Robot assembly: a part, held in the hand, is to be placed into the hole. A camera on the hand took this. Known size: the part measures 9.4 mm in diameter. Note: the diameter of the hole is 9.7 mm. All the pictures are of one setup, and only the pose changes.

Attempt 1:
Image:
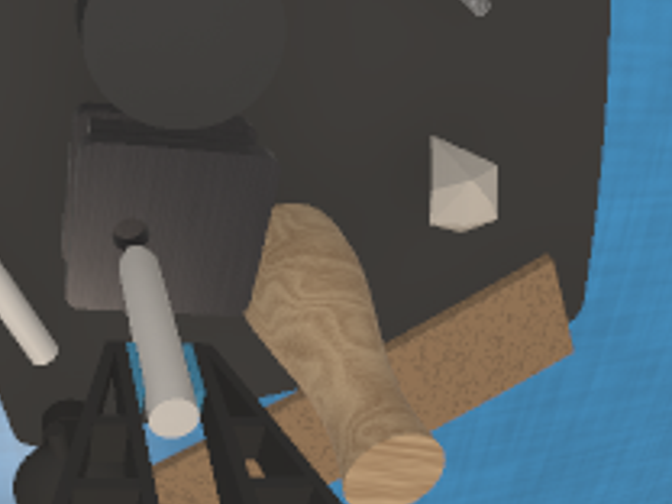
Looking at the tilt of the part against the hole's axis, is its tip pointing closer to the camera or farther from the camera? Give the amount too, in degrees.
0°
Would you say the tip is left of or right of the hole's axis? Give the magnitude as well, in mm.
0.0 mm
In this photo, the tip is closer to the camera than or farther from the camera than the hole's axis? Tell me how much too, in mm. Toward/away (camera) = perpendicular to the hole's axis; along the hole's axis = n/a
0.0 mm
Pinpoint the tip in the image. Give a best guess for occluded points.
[135, 254]
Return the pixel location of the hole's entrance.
[131, 235]

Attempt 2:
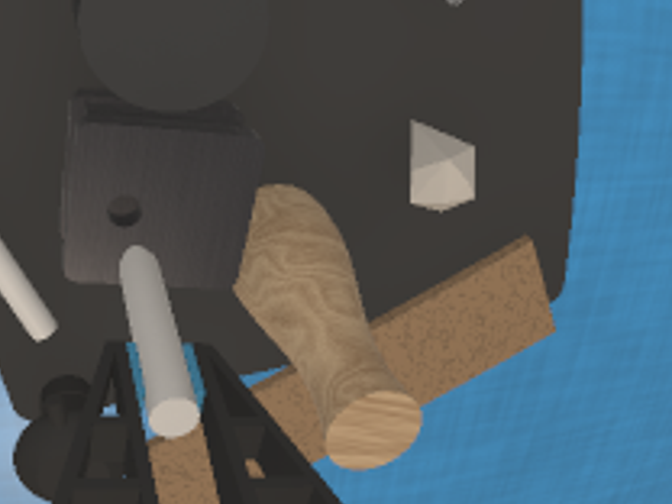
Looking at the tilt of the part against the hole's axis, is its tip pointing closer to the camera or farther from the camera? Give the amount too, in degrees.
0°
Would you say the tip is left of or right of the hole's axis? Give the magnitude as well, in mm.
0.0 mm
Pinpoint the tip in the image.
[135, 255]
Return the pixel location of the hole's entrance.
[124, 211]
